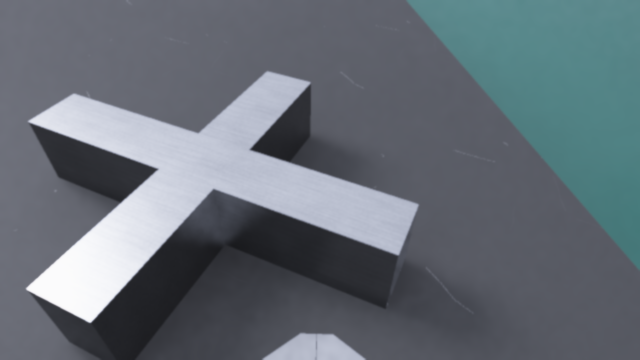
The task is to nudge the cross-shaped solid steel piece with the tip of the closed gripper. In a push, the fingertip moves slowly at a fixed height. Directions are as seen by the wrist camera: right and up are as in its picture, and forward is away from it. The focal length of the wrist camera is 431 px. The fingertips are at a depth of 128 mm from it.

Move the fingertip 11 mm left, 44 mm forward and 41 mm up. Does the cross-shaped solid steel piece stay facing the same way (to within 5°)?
No
